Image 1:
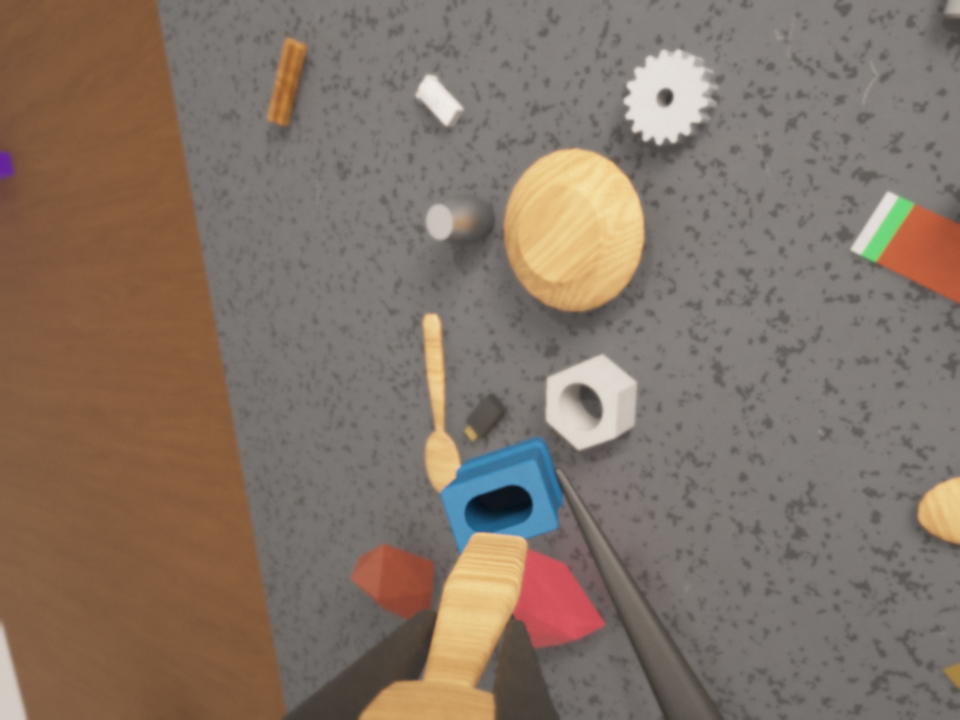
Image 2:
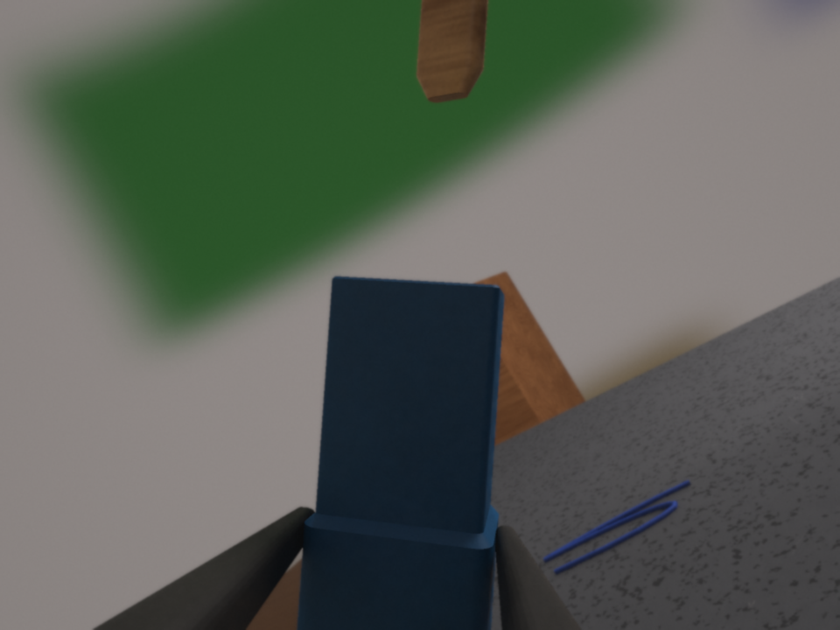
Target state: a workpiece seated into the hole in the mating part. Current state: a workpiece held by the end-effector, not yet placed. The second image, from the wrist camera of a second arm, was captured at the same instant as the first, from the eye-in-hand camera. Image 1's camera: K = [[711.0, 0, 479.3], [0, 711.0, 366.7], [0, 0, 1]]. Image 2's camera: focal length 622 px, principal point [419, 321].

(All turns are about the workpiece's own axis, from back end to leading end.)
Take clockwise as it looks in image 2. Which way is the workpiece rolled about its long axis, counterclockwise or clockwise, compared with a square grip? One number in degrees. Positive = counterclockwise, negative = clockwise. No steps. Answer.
0
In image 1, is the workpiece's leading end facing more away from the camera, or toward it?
Away
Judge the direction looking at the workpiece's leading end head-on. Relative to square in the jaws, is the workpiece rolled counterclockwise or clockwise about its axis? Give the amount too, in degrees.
0 degrees
